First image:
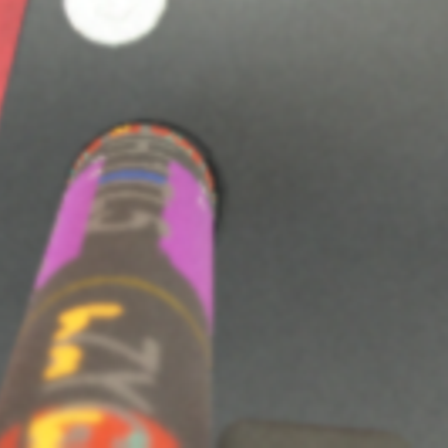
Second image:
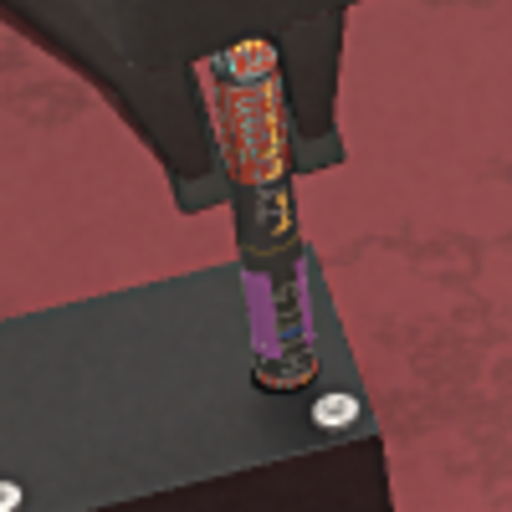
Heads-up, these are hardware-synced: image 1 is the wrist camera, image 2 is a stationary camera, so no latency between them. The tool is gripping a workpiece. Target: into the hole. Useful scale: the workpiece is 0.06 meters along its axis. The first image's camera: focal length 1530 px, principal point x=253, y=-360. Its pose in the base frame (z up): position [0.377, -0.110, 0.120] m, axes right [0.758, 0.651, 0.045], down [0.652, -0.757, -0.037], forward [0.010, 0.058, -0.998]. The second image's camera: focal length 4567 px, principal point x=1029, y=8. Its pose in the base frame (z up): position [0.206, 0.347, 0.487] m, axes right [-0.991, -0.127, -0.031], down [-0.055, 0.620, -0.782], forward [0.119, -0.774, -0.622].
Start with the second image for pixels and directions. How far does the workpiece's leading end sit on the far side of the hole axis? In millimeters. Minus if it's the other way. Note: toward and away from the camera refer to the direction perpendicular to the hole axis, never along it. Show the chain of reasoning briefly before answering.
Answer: The second image: tip at x=286, y=366, hole at x=284, y=370
The first image: tip at x=140, y=200, hole at x=144, y=205
Let g be the gap along the axis, d the offset away from the second image's camera, and s the offset to the right in the second image
s ≈ 0.5 mm
In the second image it looks 0.6 mm out along the axis: 0.74 g + 0.67 d = 0.6
In the first image it looks -0.2 mm out along the axis: 0.31 g + 0.92 d - 0.24 s = -0.2
Solving: g = 1.3 mm, d = -0.5 mm
Answer: -0.5
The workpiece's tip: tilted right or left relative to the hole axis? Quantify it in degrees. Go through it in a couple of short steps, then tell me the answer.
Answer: Tip at x=286, y=366
50 mm back along its center line: x=250, y=111
If it were straight, that would be at x=240, y=110
The difference has a component of 9.6 px right
At about 7.07 px/mm, that's 9.6 / 7.07 = 1.4 mm
Its tail end leans asin(1.4 / 50) = 2° that way, so its tip points left
Answer: left, 2°
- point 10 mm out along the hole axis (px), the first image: x=140, y=261
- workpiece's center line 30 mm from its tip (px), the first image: x=105, y=411
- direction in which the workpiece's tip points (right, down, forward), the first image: [-0.02, 0.06, 1.00]
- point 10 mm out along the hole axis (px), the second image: x=275, y=321
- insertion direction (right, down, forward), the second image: [0.03, 0.78, 0.62]
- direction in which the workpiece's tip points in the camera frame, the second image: [0.00, 0.78, 0.62]
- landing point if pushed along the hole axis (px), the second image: x=287, y=372
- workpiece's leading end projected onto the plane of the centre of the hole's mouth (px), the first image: x=140, y=194
